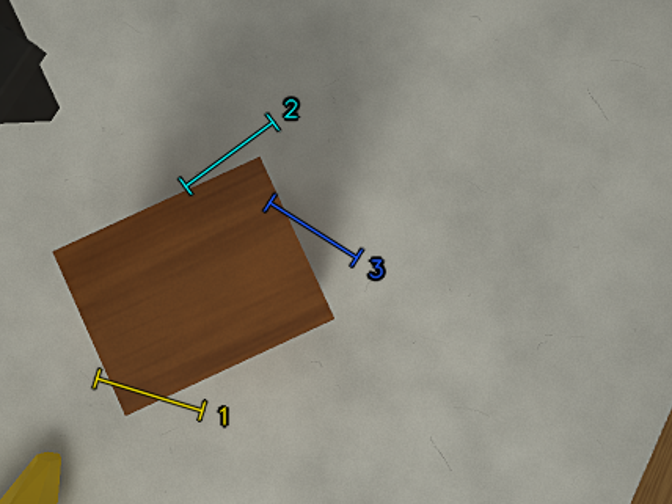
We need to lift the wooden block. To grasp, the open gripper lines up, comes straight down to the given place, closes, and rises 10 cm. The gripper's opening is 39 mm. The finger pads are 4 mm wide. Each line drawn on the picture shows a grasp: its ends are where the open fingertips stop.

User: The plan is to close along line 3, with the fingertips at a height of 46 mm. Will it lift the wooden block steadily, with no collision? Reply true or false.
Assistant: false
